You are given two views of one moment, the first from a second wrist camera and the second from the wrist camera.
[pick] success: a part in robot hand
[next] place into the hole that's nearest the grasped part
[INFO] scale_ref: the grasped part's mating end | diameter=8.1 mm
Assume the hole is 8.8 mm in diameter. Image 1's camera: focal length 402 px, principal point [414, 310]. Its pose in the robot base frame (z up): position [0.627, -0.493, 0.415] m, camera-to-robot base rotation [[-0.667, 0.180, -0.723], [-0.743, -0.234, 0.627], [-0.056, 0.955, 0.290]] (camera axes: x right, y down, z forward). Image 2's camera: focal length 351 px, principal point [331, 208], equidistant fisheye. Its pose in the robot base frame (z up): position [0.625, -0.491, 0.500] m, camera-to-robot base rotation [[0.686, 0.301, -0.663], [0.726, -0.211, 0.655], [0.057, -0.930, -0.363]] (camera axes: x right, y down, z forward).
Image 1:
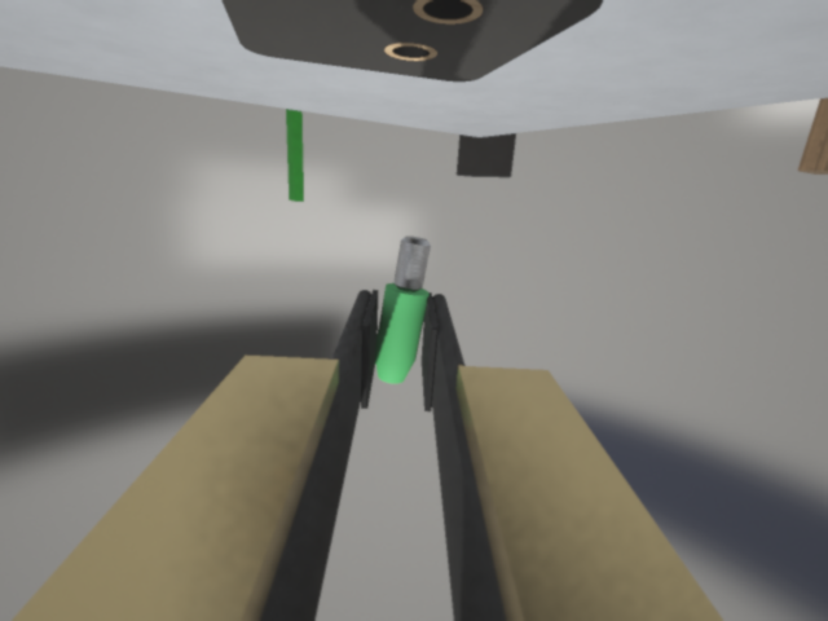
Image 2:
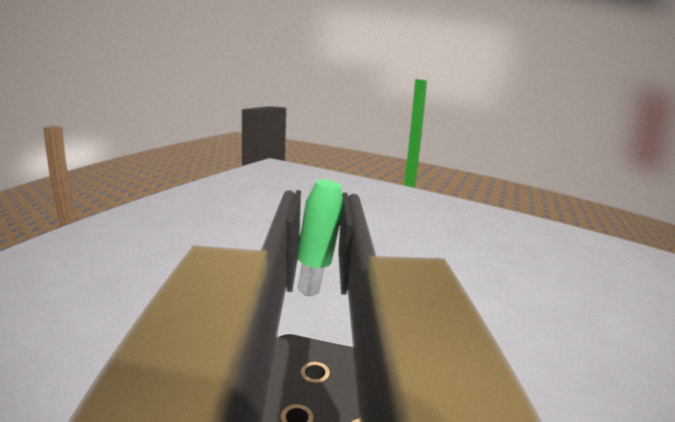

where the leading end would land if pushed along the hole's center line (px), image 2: [306, 371]
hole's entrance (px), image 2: [315, 372]
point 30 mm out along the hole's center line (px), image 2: [317, 319]
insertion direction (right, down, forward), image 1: [0.06, -0.96, -0.29]
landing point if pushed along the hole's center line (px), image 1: [427, 53]
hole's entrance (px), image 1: [411, 52]
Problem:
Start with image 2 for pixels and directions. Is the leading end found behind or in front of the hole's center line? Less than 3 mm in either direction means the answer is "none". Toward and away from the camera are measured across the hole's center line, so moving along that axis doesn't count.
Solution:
none
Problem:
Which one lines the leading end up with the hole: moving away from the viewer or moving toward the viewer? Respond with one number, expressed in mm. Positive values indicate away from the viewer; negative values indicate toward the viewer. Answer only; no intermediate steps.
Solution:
-0.2
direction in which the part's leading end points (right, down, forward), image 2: [-0.18, 0.91, 0.36]
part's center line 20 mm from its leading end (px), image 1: [403, 309]
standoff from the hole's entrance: 42.5 mm
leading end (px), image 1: [416, 238]
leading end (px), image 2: [308, 291]
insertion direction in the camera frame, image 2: [-0.06, 0.93, 0.36]
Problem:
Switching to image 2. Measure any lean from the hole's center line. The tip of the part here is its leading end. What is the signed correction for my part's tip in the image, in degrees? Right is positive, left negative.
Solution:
7°
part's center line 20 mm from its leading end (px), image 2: [317, 242]
